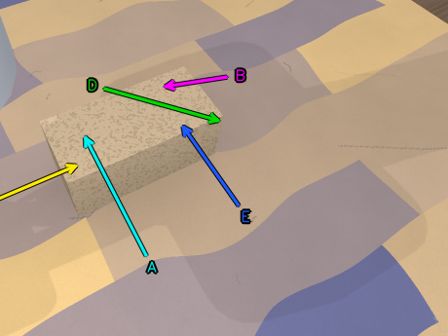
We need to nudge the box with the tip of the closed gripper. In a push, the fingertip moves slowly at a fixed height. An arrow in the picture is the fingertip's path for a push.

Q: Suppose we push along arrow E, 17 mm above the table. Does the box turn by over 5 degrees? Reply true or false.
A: true

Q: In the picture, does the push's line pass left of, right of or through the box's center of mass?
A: Right of it

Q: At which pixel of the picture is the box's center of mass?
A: (133, 138)

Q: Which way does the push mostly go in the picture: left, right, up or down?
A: up

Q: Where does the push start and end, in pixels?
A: From (238, 205) to (183, 127)
